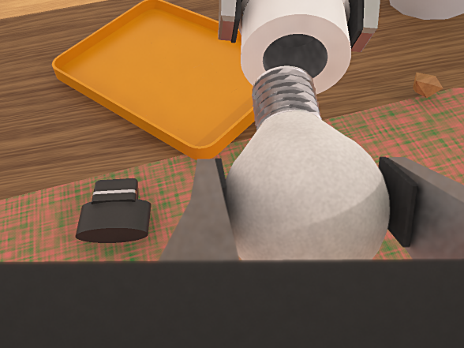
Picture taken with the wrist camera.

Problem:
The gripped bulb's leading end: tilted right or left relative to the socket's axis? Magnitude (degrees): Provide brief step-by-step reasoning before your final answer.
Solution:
Leading end at [282, 87]
30 mm back along its center line: [297, 175]
If it were straight, that would be at [284, 174]
The difference has a component of 12.7 px right
At about 4.32 px/mm, that's 12.7 / 4.32 = 2.9 mm
Its tail end leans asin(2.9 / 30) = 6° that way, so its leading end points left
=> 6° left
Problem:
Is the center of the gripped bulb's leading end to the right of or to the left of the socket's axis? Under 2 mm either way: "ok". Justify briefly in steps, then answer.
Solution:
Leading end at [282, 87], socket at [294, 59]
Gap along the axis ≈ 12.0 mm
Pushed straight in, it lands at [281, 58]
Its miss has a component of 13.5 px left
Scale that way ≈ 3.57 px/mm
Offset = 13.5 / 3.57 = 3.8 mm
=> Left
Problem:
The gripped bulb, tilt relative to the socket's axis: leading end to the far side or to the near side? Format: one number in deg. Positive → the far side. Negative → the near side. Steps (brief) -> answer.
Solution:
If it were straight, the gripped bulb would be seen about 43° from end-on
It's seen about 45° from end-on
Its tail end leans 45 - 43 = 2° to the far side, so its leading end points to the near side
=> -2
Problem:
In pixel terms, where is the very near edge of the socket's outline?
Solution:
[294, 33]
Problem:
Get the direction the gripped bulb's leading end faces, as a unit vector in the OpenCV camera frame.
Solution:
[0.00, -0.78, 0.63]
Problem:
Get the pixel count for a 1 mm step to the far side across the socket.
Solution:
2.7
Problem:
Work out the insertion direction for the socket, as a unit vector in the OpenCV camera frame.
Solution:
[0.10, -0.77, 0.63]
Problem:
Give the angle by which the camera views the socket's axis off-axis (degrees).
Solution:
40
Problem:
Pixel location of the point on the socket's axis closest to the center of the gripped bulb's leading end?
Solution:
[296, 88]
